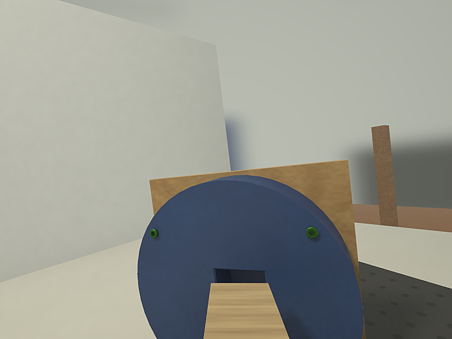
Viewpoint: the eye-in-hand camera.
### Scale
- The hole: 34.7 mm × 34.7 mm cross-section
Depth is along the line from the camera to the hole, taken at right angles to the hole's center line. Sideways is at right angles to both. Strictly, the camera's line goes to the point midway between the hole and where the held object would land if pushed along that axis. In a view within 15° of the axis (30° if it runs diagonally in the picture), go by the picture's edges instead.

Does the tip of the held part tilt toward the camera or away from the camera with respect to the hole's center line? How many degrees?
away, 14 degrees

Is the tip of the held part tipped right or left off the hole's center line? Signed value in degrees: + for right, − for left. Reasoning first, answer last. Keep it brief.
Tip at (239, 312)
20 mm back along its center line: (241, 335)
If it were straight, that would be at (227, 337)
The difference has a component of 12.4 px right
At about 2.19 px/mm, that's 12.4 / 2.19 = 5.7 mm
Its rear end leans asin(5.7 / 20) = 17° that way, so its tip points left
Answer: -17

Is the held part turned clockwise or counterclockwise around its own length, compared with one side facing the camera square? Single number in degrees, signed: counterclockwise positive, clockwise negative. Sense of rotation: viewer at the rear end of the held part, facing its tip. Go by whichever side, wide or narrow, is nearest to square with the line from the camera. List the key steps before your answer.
Across its tip, its midline runs from (210, 312) to (268, 312)
Square to the camera, that would run from (211, 314) to (268, 309)
So it's rolled about 6° clockwise
Answer: -6

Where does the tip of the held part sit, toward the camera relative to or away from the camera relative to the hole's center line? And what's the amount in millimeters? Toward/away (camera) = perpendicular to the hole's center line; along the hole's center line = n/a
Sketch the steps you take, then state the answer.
Tip at (239, 312), hole at (241, 296)
Gap along the axis ≈ 23.5 mm
Pushed straight in, it lands at (250, 289)
Its miss has a component of 10.4 px toward the camera
Scale that way ≈ 1.34 px/mm
Offset = 10.4 / 1.34 = 7.8 mm
Answer: toward, 7.8 mm

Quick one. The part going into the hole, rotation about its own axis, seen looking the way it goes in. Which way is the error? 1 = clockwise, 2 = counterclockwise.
1

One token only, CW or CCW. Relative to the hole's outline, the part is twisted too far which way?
CW
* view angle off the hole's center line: 36 degrees
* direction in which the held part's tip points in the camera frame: [0.00, 0.01, 1.00]
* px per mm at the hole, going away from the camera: 1.3
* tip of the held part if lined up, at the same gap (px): (229, 319)
